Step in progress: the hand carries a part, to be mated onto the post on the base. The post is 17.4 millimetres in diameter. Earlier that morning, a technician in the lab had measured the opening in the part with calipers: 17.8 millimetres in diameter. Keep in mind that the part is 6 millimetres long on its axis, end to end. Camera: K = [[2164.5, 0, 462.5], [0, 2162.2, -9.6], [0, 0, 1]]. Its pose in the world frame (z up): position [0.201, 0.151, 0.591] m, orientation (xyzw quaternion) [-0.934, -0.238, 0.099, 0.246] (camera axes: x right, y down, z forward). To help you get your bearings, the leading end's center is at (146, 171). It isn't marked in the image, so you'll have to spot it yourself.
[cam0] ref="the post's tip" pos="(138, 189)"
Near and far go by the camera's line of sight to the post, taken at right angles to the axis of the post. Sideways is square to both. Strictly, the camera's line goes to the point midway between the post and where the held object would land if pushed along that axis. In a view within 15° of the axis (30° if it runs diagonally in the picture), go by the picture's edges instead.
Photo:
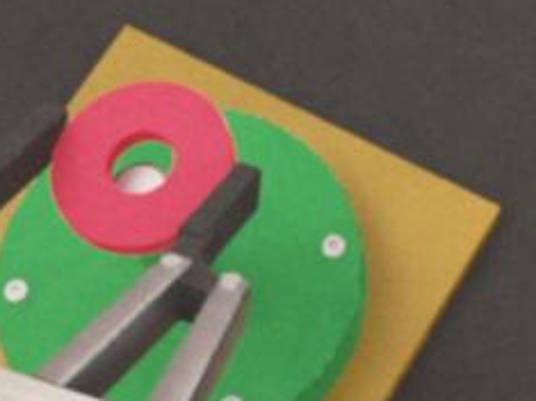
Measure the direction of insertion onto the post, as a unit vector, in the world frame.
[0.00, 0.00, -1.00]
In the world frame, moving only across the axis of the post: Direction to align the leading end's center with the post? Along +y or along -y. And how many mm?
-y, 3 mm
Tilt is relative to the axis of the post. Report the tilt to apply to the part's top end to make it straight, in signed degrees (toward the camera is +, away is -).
+3°
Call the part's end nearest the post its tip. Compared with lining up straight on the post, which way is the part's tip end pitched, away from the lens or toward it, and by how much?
Toward the lens, 3°
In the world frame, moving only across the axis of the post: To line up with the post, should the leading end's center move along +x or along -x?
-x
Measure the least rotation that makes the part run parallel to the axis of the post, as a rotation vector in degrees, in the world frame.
[-1, 4, 0]
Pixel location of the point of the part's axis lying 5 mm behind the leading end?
(140, 162)
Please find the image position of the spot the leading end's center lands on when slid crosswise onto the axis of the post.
(134, 179)
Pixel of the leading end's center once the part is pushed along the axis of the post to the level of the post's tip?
(150, 181)
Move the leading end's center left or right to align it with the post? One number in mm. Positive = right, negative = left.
-4
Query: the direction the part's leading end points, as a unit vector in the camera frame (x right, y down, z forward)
[0.14, 0.52, 0.84]
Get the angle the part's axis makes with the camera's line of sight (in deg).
32 degrees
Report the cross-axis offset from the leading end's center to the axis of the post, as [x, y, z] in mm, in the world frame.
[-1.3, -3.3, 0.0]
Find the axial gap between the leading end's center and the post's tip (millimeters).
6 mm
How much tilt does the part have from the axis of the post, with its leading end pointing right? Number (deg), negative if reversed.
+3
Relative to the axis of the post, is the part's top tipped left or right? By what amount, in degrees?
Left, 3 degrees
